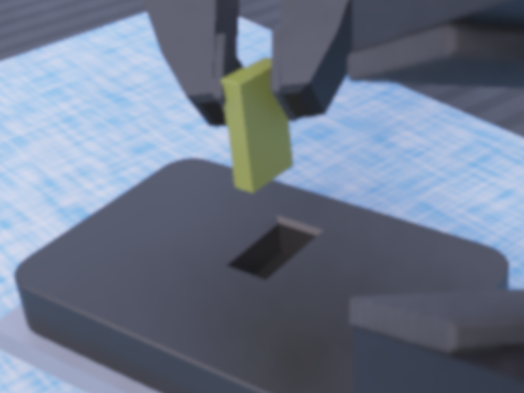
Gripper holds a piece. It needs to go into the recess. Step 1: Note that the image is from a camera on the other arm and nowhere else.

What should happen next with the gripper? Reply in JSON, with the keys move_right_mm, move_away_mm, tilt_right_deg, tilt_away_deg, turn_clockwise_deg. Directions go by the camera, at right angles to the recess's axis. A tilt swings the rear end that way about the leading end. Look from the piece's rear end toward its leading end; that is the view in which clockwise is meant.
{"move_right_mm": -0.2, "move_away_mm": 1.8, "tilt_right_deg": 0, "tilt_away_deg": -2, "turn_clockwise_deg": -3}
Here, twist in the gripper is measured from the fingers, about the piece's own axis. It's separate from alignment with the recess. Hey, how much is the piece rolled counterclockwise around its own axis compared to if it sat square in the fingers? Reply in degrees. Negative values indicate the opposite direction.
-30
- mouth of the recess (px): (271, 246)
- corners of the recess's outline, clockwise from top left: (225, 261), (278, 218), (316, 231), (265, 276)
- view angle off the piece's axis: 61 degrees
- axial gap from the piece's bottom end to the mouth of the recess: 21 mm
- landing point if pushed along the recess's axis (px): (273, 250)
